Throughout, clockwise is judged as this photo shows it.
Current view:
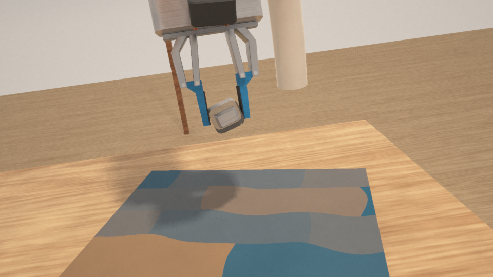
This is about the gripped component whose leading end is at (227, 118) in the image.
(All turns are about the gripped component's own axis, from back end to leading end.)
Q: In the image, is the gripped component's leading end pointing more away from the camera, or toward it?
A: toward
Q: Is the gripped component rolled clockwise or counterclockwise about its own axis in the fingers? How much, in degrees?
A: counterclockwise, 16°
